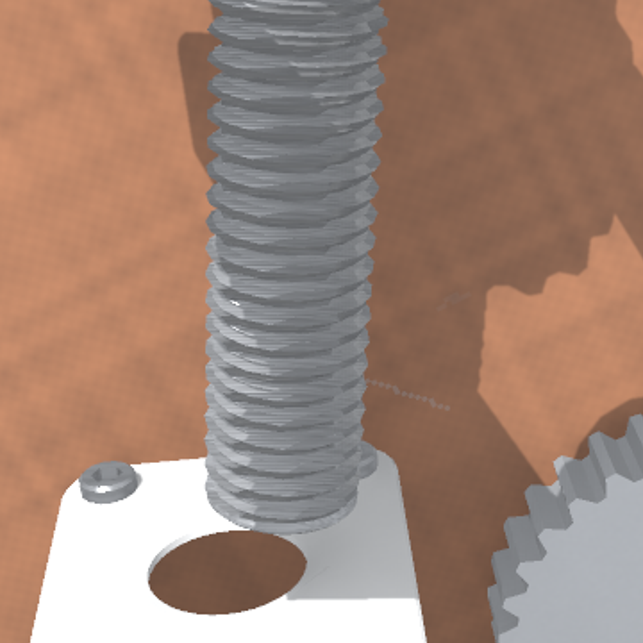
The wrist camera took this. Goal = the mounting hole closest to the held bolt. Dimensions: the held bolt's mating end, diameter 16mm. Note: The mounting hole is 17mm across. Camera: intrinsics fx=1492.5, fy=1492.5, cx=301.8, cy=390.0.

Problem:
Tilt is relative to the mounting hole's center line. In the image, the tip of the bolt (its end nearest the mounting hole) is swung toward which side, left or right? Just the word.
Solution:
left
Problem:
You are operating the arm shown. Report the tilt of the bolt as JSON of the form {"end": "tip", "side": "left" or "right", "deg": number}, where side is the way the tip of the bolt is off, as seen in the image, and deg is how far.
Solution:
{"end": "tip", "side": "left", "deg": 7}
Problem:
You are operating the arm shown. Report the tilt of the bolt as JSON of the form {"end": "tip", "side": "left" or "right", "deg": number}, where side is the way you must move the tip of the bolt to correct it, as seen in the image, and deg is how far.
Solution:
{"end": "tip", "side": "right", "deg": 7}
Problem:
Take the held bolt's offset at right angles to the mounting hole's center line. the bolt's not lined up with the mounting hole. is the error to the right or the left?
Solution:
to the right
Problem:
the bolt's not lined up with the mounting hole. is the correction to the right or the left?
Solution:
to the left
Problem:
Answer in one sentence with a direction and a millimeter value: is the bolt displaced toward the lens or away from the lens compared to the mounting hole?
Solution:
It is displaced 2 mm toward the lens.
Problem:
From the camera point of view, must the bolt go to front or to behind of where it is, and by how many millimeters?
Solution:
To behind, 2 mm
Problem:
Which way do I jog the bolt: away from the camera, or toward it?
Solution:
away
